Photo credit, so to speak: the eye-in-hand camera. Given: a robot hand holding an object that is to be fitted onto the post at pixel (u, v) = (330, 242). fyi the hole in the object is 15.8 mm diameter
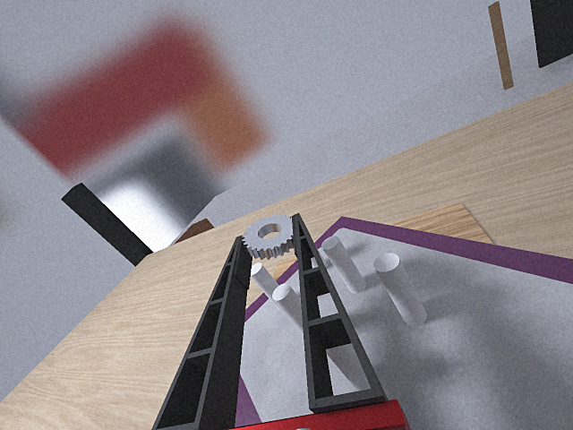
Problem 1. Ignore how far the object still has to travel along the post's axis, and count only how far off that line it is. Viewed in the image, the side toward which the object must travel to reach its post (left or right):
Right
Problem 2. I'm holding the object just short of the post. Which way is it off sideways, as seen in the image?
Left.
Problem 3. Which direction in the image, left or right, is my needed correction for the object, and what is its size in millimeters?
Right, 31 mm
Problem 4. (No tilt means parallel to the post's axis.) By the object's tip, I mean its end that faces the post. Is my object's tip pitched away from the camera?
Yes.
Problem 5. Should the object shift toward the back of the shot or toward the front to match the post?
Toward the back
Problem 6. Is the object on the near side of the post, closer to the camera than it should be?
Yes
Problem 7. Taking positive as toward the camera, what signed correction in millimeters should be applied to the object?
-2 mm
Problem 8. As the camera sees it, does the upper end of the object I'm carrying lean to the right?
Yes
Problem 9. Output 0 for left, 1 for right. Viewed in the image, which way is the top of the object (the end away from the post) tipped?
1
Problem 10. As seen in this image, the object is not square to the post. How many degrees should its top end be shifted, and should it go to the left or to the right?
15.6 degrees, to the left
